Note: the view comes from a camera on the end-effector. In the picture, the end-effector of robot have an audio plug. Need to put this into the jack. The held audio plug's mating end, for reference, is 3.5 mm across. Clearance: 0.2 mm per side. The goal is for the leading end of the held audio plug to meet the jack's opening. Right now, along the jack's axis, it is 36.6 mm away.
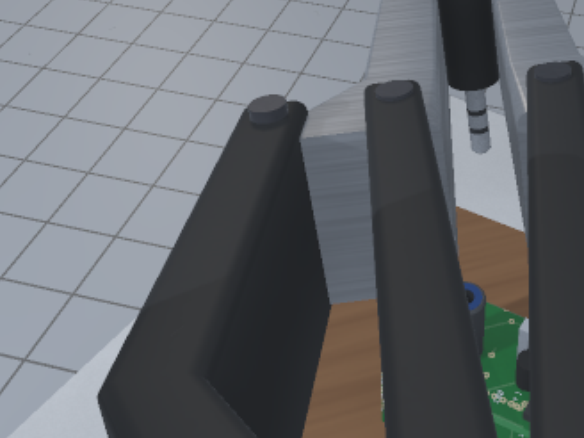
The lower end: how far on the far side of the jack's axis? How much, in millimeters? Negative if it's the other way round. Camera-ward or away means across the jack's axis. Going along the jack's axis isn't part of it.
+1
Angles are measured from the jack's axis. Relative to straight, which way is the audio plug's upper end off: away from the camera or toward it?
Its upper end is off away from the camera.
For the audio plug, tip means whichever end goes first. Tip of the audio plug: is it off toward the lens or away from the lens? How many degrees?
Toward the lens, 11°
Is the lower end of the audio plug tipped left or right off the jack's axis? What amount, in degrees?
Right, 8°
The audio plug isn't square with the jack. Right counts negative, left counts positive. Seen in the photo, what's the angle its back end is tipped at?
8°
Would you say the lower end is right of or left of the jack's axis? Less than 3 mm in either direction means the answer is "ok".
ok
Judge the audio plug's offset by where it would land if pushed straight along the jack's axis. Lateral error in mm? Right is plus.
2 mm
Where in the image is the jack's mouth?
(464, 296)
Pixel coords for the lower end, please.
(481, 150)
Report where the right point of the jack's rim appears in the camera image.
(474, 297)
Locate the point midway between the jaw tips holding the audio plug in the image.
(466, 19)
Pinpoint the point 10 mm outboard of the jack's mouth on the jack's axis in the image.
(465, 260)
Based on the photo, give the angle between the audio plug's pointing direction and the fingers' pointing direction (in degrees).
90°
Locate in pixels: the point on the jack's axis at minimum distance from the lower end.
(470, 153)
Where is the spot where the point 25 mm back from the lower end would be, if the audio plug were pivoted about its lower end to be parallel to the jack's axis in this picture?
(487, 33)
